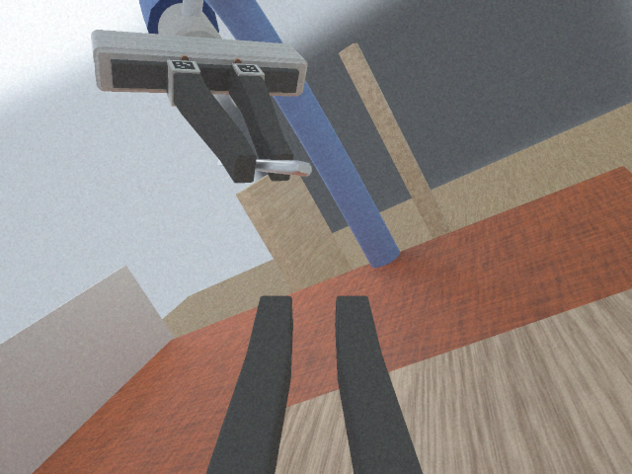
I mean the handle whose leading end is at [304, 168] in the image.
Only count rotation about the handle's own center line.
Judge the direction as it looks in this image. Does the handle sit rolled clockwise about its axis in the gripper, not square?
yes

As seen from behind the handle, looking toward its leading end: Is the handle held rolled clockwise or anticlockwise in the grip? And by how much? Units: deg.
anticlockwise, 13 deg

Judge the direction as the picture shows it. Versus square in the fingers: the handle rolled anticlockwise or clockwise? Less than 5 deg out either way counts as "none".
clockwise

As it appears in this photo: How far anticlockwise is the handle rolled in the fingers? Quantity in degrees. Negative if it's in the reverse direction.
-13
